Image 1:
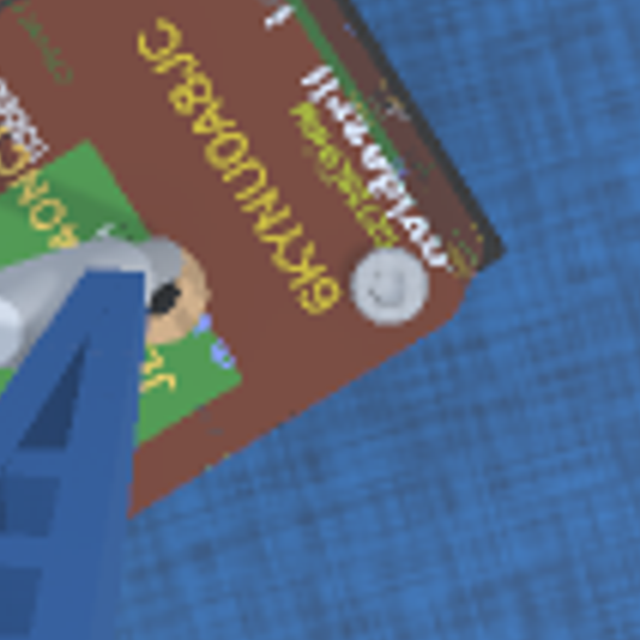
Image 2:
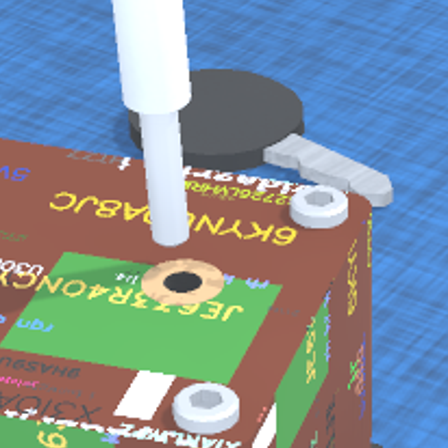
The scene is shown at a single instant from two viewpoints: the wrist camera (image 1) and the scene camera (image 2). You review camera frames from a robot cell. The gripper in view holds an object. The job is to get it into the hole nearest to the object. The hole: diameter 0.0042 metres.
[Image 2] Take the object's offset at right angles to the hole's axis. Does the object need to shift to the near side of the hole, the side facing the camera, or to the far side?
near
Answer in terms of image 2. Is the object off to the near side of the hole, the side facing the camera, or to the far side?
far
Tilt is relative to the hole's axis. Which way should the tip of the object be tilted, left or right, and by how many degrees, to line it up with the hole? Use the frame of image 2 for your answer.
Left, 2.2 degrees
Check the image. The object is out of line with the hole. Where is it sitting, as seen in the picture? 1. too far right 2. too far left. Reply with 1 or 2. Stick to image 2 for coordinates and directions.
2
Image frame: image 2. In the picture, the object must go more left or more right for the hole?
More right
